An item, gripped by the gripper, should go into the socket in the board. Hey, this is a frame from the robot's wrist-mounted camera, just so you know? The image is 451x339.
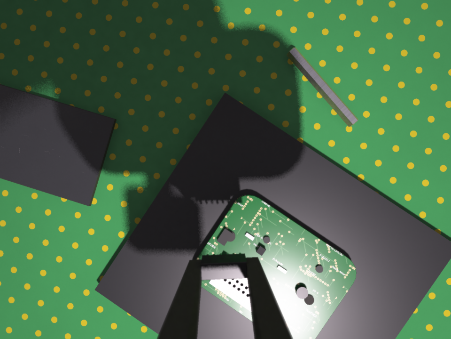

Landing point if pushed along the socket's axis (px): (226, 243)

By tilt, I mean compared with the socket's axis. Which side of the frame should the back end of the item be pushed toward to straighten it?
Left

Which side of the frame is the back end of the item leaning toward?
Right

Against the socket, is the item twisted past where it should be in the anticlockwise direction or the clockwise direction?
anticlockwise

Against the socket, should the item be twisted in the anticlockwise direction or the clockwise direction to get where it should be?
clockwise

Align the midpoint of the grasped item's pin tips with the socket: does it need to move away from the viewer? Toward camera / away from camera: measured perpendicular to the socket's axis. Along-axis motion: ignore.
Yes

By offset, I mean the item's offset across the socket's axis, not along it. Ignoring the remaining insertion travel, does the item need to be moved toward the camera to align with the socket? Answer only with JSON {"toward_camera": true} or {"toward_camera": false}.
{"toward_camera": false}
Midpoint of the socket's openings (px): (238, 285)
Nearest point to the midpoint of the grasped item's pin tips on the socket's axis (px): (237, 308)
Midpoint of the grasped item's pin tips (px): (223, 257)
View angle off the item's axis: 16°
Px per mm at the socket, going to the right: 1.6
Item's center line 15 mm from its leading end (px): (223, 266)
